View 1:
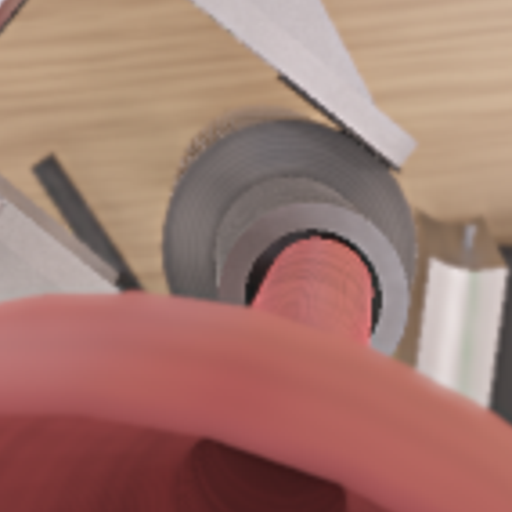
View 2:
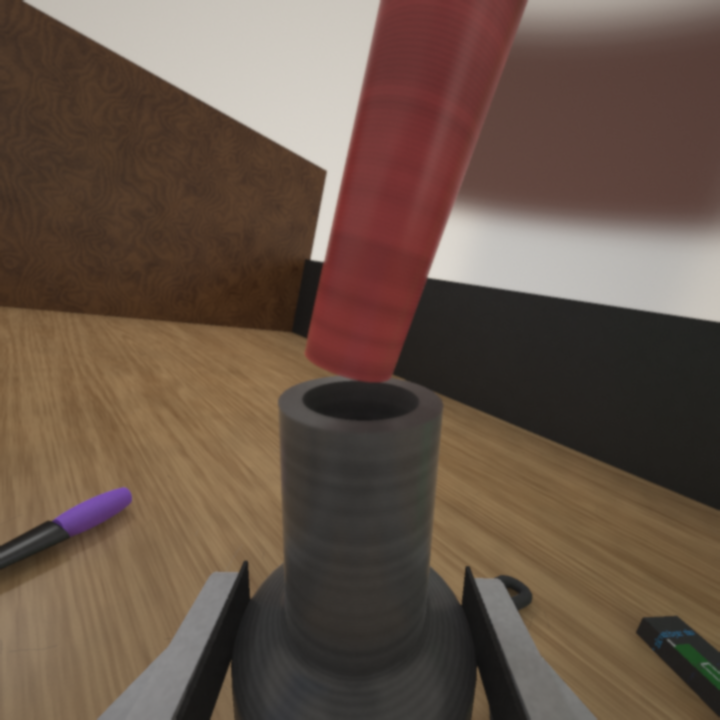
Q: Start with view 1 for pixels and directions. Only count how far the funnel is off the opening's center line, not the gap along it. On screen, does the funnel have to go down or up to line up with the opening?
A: Down
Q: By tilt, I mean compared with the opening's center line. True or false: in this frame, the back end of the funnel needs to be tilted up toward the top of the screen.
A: True
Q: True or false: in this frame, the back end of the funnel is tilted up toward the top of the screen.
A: False
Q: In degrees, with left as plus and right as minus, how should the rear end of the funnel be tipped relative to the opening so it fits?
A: -11°
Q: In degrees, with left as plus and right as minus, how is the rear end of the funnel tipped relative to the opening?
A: +11°
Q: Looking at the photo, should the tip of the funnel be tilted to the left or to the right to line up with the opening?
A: To the left.
